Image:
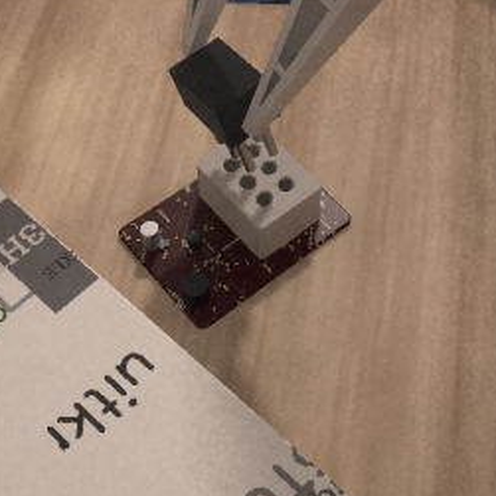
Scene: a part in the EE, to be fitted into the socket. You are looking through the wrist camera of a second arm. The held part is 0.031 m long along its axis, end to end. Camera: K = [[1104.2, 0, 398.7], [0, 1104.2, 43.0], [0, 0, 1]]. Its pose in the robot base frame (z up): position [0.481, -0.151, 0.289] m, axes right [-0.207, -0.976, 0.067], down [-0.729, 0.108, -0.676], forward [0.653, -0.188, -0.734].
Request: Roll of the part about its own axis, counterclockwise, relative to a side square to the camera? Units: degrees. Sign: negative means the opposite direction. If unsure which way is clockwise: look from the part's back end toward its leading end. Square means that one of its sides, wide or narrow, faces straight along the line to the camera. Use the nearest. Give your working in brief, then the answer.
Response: Across its leading end, its midline runs from (233, 156) to (261, 136)
Square to the camera, that would run from (231, 153) to (263, 139)
So it's rolled about 17° counterclockwise
So: 17

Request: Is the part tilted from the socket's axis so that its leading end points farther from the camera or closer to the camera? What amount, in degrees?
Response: Closer, 5°

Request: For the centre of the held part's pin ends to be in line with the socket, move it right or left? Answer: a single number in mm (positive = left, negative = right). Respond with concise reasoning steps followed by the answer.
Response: Leading end at (247, 146), socket at (258, 174)
Gap along the axis ≈ 10.2 mm
Pushed straight in, it lands at (248, 166)
Its miss has a component of 9.4 px left
Scale that way ≈ 3.38 px/mm
Offset = 9.4 / 3.38 = 2.8 mm
So: -2.8

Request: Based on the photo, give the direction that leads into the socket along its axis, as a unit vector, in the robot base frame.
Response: [0.00, 0.00, -1.00]

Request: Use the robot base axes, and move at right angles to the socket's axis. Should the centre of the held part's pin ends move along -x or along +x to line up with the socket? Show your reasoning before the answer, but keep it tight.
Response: Move right ≈ 2.8 mm, along [-0.08, -1.00, 0.00]
Move farther from the camera ≈ -2.9 mm, along [1.00, -0.08, 0.00]
x: 2.8 × -0.08 + -2.9 × 1.0 = -3.1 mm
So: -x

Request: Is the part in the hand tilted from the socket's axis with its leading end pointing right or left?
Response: Right

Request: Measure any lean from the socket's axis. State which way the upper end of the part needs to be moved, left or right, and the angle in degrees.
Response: Right, 14 degrees

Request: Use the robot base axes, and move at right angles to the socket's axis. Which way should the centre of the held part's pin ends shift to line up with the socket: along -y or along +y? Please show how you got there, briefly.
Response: Move right ≈ 2.8 mm, along [-0.08, -1.00, 0.00]
Move farther from the camera ≈ -2.9 mm, along [1.00, -0.08, 0.00]
y: 2.8 × -1.0 + -2.9 × -0.08 = -2.6 mm
So: -y

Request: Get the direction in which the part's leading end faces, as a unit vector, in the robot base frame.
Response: [-0.11, -0.23, -0.97]

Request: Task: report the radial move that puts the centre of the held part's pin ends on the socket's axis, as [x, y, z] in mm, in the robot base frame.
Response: [-3.1, -2.5, 0.0]

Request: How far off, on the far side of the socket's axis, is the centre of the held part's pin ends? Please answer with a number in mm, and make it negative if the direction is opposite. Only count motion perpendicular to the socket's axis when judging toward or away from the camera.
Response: 2.9

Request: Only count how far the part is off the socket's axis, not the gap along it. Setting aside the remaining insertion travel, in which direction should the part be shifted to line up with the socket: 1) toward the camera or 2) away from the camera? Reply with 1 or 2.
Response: 1

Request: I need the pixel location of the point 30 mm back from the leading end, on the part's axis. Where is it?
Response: (217, 75)

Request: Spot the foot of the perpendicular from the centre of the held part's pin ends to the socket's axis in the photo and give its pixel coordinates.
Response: (257, 153)
